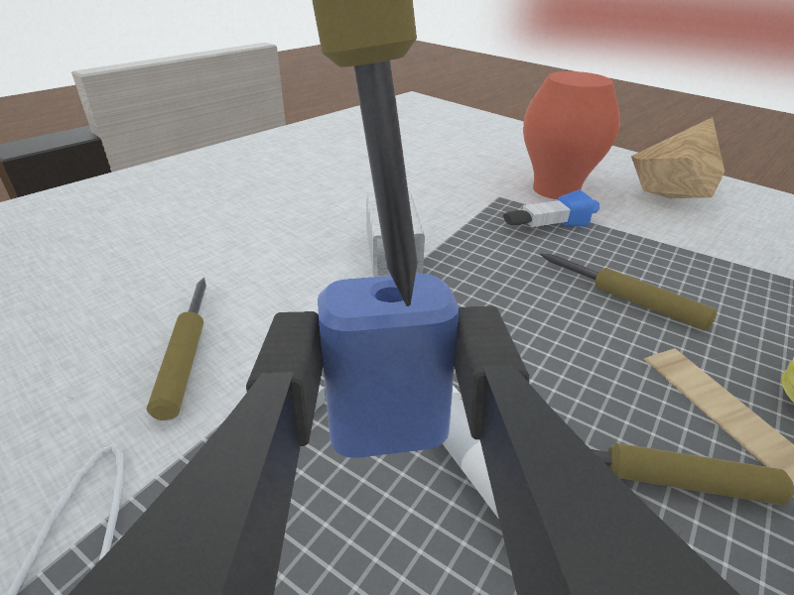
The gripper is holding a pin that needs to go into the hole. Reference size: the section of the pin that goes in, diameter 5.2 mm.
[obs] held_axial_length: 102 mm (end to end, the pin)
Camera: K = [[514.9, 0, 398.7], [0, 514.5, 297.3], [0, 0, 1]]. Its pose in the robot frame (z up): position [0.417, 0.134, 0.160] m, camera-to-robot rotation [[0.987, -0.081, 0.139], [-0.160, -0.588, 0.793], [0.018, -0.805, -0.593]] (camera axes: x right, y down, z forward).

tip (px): (408, 305)
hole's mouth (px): (391, 290)
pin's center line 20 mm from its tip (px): (391, 191)
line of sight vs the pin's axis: 62°
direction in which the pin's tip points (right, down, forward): [0.14, 0.88, 0.46]

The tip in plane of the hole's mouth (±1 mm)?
no
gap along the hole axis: 11.9 mm
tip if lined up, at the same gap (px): (391, 242)
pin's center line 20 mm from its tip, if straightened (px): (410, 193)
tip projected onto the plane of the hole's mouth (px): (407, 359)

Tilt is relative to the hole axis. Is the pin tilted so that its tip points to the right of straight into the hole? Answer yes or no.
yes

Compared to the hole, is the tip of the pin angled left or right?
Right.

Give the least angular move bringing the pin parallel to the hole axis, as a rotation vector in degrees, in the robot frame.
[6, 7, -1]

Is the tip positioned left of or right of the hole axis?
right

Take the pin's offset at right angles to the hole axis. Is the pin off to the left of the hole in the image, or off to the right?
It's off to the right.

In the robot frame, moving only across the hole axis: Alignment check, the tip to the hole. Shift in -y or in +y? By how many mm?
24.7 mm +y

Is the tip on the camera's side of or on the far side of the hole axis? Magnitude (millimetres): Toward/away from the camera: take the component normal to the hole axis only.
24.6 mm to the camera's side

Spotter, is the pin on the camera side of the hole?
Yes

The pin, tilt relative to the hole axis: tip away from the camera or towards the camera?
towards

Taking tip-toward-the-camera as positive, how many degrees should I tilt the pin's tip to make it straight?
-4 degrees

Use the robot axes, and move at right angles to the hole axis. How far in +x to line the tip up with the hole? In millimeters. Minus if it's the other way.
0.7
